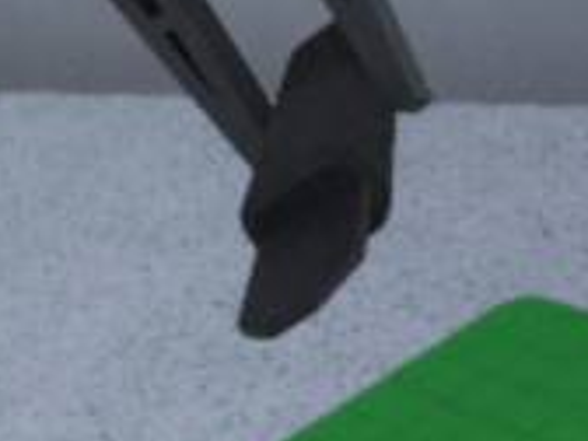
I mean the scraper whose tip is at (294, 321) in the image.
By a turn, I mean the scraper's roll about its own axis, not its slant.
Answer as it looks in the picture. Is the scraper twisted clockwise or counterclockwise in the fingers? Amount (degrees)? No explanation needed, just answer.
0.0°

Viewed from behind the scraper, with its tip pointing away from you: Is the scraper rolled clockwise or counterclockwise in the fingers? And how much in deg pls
0.0°

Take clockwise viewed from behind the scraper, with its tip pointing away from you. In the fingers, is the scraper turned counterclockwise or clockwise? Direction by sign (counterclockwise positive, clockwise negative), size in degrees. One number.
0.0
